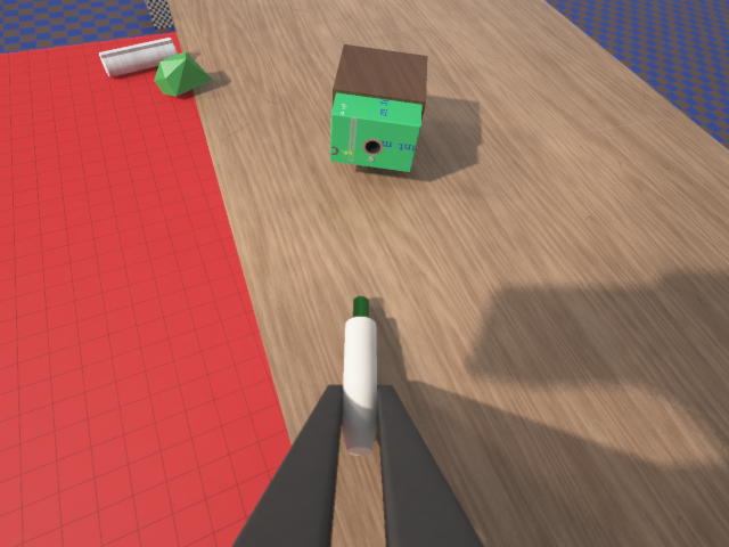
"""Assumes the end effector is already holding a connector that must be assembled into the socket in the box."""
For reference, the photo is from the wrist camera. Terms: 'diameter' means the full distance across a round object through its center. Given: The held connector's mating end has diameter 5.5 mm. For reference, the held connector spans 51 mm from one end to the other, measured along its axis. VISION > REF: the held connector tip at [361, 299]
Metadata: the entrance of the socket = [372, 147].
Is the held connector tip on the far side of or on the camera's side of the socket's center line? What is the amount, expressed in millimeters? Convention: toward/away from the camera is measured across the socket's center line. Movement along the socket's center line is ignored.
Far side, 17 mm
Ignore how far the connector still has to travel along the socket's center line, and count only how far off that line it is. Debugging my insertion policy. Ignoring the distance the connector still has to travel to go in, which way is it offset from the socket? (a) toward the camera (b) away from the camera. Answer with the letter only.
b
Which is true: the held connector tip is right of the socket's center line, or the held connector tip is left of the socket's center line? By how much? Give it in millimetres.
Right, 3 mm
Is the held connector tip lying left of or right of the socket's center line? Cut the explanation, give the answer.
Right
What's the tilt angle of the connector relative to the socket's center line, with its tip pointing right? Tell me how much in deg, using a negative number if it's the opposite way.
-5
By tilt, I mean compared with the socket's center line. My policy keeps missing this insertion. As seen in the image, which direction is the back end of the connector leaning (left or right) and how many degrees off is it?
Right, 5 degrees
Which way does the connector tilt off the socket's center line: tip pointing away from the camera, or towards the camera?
Away
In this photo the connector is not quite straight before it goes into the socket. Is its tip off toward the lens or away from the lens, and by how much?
Away from the lens, 7°
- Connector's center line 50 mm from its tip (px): [359, 446]
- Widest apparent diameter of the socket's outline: 15 px
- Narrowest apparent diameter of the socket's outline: 12 px
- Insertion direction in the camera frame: [0.10, -0.82, 0.57]
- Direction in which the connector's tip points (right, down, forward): [0.00, -0.74, 0.67]
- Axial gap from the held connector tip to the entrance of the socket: 59 mm
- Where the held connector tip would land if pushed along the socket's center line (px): [375, 180]
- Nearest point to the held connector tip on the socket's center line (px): [355, 269]
